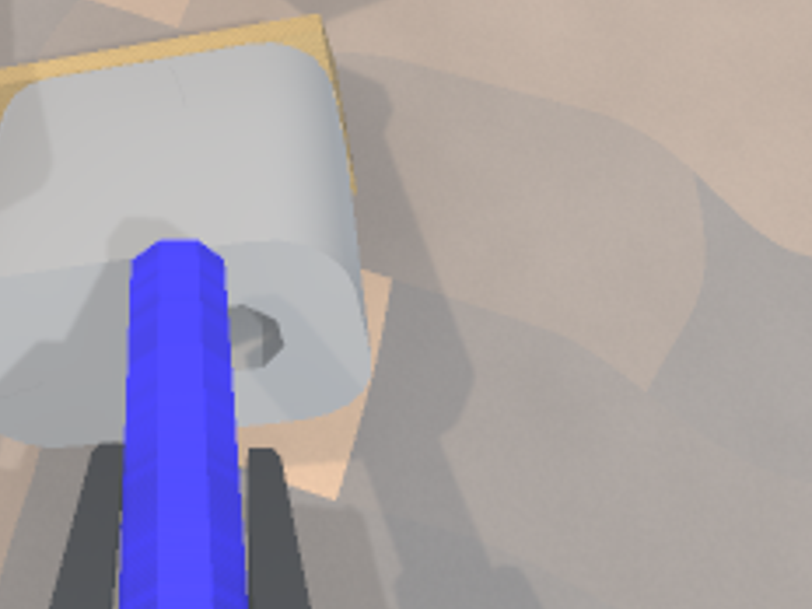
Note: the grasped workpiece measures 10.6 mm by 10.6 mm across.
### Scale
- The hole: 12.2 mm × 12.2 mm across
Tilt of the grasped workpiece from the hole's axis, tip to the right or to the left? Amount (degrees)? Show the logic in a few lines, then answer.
Tip at [177, 273]
30 mm back along its center line: [181, 545]
If it were straight, that would be at [154, 542]
The difference has a component of 27.3 px to the right
At about 11.33 px/mm, that's 27.3 / 11.33 = 2.4 mm
Its tail end leans asin(2.4 / 30) = 5° that way, so its tip points to the left
Answer: left, 5 degrees
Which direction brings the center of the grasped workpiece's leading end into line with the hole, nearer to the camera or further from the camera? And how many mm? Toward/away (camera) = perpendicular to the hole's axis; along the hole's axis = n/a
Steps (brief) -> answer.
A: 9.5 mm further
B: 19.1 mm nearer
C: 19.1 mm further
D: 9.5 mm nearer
Tip at [177, 273], hole at [234, 339]
Gap along the axis ≈ 6.8 mm
Pushed straight in, it lands at [181, 228]
Its miss has a component of 107.2 px nearer to the camera
Scale that way ≈ 5.6 px/mm
Offset = 107.2 / 5.6 = 19.1 mm
Answer: C
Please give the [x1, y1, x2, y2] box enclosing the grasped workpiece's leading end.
[131, 240, 224, 304]
